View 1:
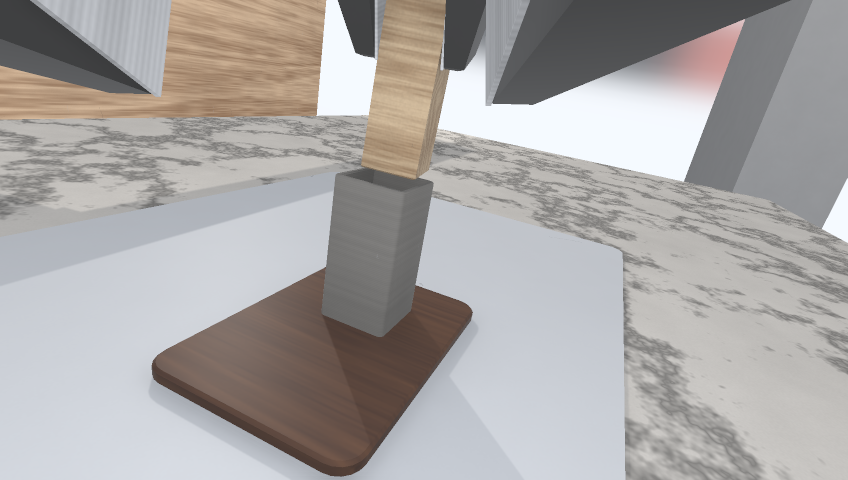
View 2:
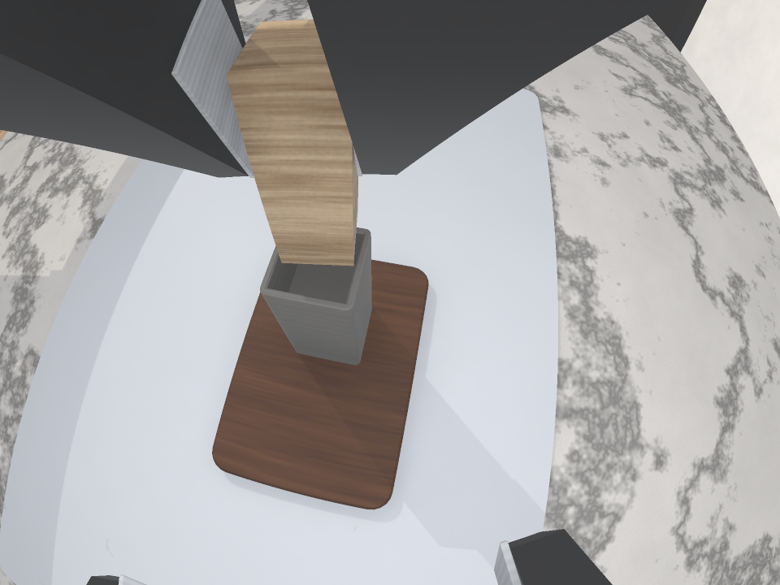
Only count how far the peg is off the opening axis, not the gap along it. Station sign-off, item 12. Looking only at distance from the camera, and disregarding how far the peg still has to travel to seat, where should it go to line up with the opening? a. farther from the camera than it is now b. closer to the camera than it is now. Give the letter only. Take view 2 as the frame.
b
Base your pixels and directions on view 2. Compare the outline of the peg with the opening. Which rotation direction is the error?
Counterclockwise
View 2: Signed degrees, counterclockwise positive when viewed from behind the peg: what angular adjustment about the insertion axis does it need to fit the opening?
-9
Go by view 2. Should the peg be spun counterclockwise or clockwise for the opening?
Clockwise
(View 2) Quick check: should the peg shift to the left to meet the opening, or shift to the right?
It should shift to the left.
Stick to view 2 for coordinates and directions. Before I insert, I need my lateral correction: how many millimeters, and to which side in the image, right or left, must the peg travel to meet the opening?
2.5 mm, left
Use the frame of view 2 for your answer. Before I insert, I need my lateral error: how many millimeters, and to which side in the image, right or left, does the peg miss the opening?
2.5 mm, right
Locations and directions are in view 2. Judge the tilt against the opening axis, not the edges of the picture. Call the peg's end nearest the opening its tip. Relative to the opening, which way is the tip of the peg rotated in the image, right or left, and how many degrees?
Left, 2 degrees
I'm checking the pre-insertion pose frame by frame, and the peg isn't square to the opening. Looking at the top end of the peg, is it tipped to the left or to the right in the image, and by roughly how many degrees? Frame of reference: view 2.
To the right, about 2°
